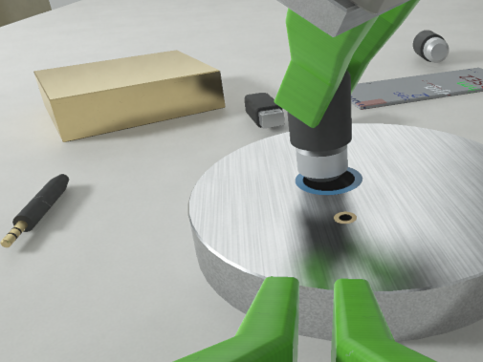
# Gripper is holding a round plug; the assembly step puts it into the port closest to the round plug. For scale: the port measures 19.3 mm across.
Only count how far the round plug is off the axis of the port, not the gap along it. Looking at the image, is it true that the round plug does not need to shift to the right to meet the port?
No

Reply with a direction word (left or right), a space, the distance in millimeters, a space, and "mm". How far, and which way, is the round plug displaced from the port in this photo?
left 2.1 mm

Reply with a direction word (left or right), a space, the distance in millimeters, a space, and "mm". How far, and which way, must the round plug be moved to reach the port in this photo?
right 2.1 mm

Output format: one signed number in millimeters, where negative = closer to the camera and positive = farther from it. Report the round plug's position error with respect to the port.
2.9
